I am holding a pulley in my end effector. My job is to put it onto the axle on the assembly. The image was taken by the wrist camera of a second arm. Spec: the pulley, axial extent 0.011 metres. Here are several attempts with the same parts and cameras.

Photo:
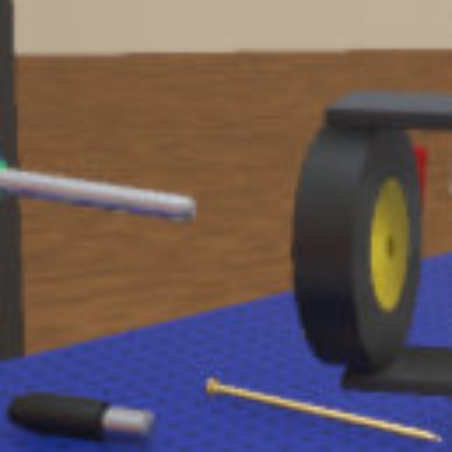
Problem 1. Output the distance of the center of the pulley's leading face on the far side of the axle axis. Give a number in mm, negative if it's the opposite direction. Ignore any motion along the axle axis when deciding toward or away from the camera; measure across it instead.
-6
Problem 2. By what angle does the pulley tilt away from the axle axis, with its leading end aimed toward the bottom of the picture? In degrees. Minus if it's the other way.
6
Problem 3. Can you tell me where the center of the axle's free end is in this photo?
[192, 210]
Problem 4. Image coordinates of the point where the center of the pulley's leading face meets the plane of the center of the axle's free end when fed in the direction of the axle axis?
[179, 217]

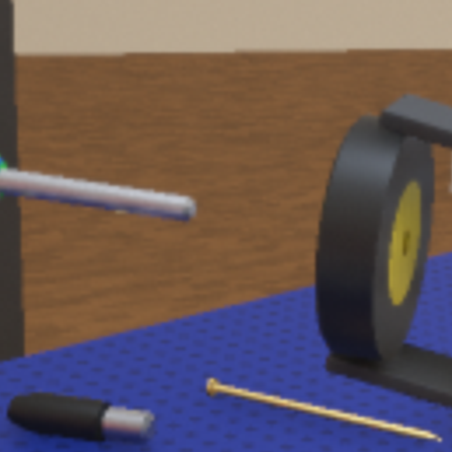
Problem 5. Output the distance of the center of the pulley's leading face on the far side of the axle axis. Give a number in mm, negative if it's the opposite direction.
4
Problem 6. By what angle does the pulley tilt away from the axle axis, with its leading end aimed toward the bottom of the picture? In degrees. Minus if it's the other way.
0
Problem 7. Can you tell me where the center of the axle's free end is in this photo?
[192, 210]
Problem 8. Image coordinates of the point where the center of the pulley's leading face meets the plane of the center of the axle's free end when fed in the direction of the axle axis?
[199, 211]

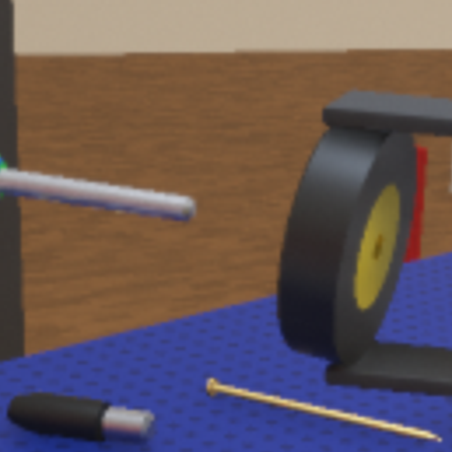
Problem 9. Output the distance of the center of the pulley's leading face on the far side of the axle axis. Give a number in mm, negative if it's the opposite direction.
-2
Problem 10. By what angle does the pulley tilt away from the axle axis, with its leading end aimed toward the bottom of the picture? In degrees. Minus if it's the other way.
-5
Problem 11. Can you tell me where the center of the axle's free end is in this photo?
[192, 210]
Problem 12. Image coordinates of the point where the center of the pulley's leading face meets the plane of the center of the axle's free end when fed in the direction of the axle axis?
[188, 212]

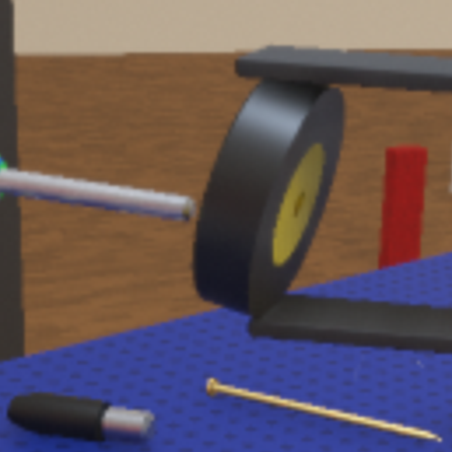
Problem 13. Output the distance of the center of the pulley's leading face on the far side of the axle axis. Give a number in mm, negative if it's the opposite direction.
-2
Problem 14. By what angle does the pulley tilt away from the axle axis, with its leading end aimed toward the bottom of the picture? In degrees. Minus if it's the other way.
-11
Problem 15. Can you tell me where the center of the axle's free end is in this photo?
[192, 210]
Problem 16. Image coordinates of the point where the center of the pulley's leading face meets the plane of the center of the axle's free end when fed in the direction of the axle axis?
[192, 176]

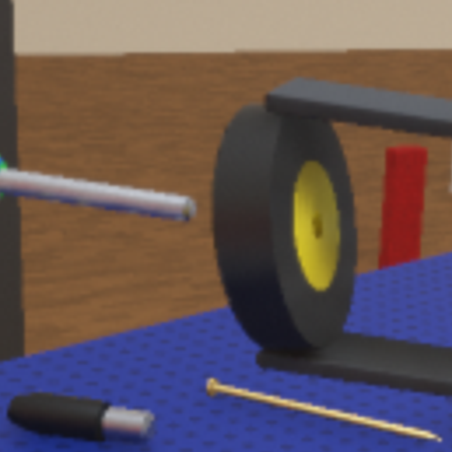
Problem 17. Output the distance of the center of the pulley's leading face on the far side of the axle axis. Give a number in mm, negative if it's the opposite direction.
-2
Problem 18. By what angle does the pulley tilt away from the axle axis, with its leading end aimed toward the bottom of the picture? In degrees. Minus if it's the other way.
11
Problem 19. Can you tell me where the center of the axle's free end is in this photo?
[192, 210]
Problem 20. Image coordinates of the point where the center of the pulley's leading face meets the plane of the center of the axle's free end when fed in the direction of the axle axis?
[188, 216]

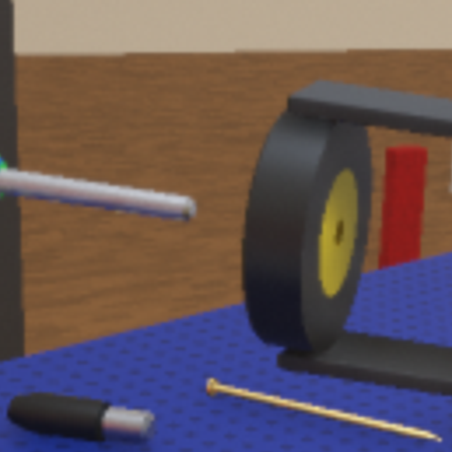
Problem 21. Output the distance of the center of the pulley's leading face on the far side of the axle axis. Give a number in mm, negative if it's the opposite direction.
0
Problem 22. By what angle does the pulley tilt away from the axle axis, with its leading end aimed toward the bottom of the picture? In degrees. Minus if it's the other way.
0
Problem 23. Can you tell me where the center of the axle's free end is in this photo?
[192, 210]
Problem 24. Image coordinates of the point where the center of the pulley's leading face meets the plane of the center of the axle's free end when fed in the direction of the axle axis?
[192, 210]

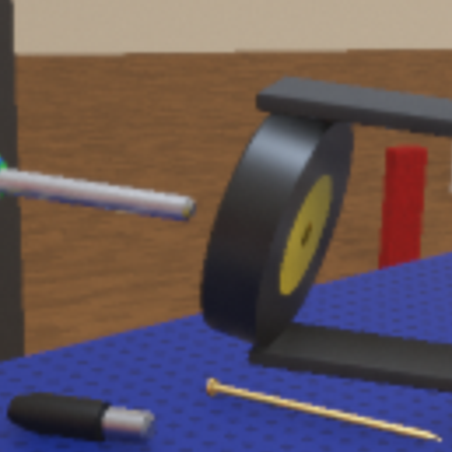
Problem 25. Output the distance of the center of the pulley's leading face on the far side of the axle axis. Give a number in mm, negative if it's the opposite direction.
-1
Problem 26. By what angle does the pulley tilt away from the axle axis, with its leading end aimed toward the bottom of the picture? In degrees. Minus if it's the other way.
-12
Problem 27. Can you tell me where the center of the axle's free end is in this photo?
[192, 210]
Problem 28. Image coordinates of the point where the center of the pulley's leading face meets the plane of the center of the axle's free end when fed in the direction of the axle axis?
[192, 205]
